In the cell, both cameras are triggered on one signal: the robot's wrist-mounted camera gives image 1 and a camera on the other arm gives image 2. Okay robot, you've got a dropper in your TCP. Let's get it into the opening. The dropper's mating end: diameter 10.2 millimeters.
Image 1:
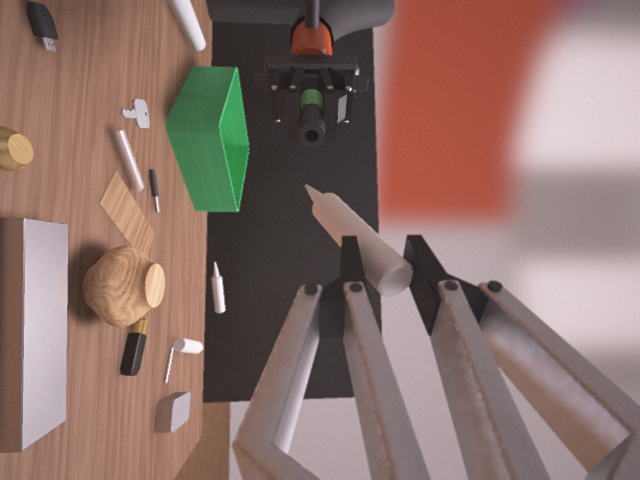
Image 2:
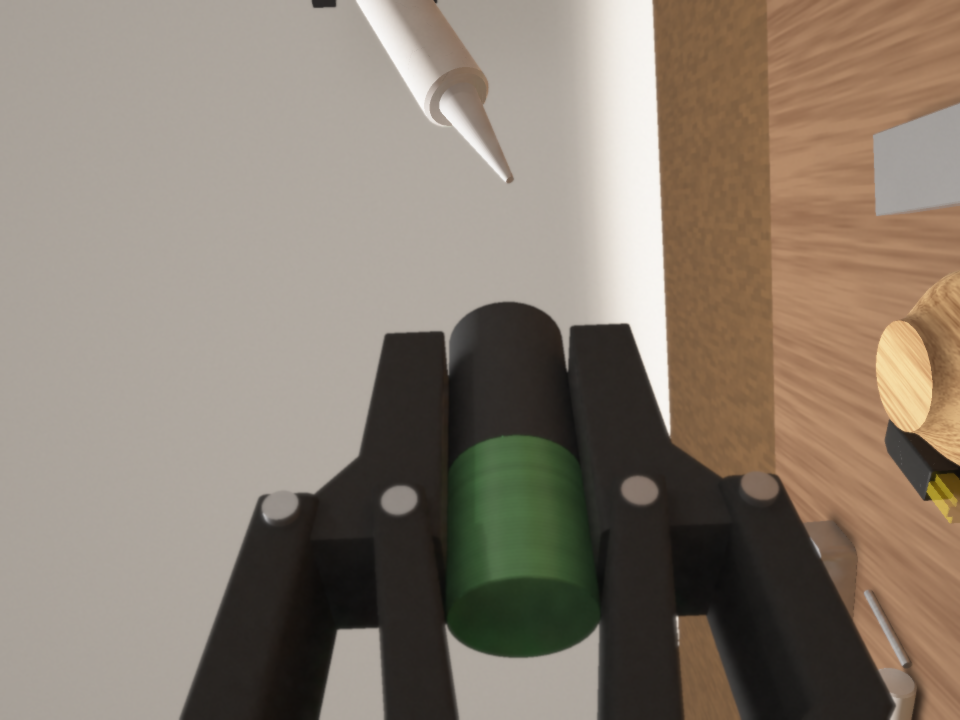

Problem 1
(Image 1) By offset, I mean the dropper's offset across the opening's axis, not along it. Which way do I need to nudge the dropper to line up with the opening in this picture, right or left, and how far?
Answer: Right, 3 mm

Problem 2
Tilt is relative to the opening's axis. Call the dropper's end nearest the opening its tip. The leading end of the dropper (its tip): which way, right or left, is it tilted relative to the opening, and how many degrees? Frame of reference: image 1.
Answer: Left, 22°

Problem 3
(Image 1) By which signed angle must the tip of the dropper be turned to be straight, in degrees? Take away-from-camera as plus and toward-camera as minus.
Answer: -16°
